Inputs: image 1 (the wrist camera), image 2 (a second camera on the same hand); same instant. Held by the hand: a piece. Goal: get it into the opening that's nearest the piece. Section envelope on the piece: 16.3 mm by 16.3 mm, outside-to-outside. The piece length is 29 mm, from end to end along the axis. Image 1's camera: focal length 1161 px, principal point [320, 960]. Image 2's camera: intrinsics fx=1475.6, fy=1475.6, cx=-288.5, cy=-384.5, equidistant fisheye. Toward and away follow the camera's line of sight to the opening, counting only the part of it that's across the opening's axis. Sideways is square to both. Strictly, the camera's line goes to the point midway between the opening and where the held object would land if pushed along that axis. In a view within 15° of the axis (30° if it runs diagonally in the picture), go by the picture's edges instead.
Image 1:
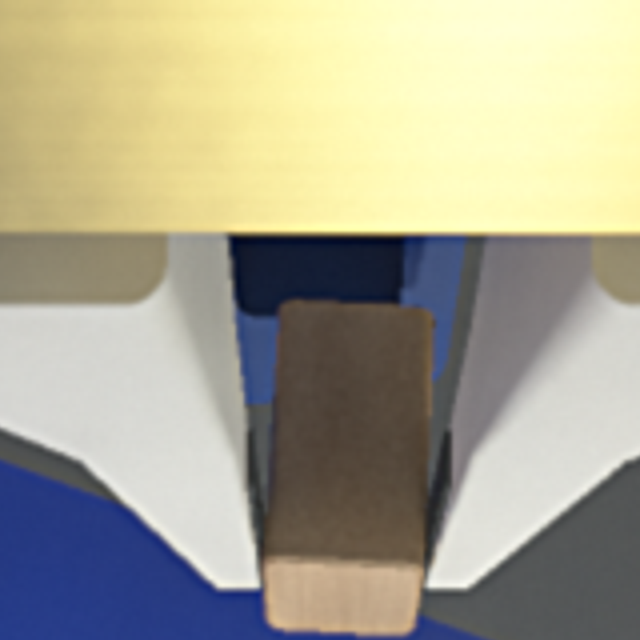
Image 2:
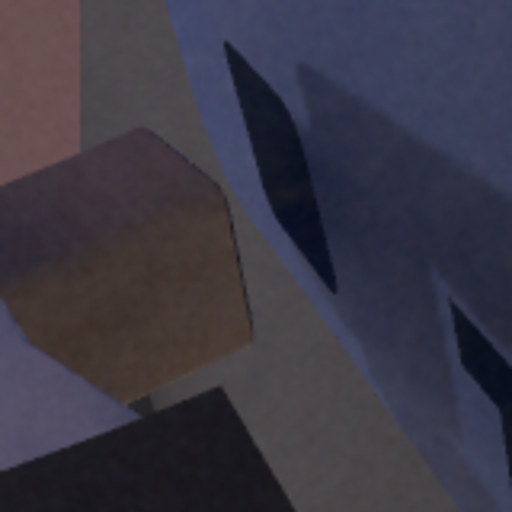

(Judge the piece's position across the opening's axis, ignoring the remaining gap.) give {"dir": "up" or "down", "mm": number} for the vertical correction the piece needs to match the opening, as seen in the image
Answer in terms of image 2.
{"dir": "up", "mm": 2.5}
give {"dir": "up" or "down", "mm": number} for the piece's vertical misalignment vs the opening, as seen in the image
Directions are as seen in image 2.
{"dir": "down", "mm": 2.5}
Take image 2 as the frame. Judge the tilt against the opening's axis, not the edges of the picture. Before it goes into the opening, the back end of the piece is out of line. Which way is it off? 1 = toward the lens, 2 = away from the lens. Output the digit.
1
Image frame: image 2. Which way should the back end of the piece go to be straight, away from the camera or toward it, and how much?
Away from the camera, 10 degrees.
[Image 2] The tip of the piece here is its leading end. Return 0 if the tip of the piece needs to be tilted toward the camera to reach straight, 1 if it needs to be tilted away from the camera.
0
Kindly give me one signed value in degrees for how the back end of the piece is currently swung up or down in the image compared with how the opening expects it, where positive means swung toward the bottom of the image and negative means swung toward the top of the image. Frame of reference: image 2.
+3°
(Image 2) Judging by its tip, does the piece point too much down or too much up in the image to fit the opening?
up
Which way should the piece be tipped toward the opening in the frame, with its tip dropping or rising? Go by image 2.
dropping
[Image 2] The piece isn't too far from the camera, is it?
Yes, it is.
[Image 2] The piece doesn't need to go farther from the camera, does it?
No, it doesn't.
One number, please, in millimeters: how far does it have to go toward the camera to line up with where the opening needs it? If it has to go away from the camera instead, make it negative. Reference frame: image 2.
+3.7 mm
